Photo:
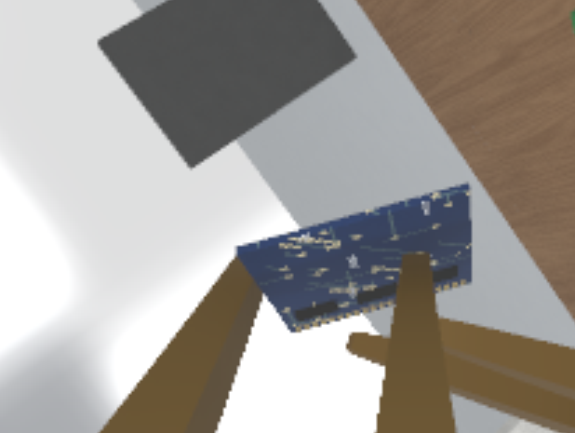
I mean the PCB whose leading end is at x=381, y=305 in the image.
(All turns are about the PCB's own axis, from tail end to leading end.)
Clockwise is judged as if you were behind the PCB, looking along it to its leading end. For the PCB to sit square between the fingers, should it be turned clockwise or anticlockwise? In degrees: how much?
clockwise, 18°
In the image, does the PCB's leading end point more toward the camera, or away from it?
away
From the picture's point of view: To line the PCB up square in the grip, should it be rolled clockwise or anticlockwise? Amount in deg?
clockwise, 18°
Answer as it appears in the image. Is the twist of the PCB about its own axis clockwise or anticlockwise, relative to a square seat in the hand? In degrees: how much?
anticlockwise, 18°
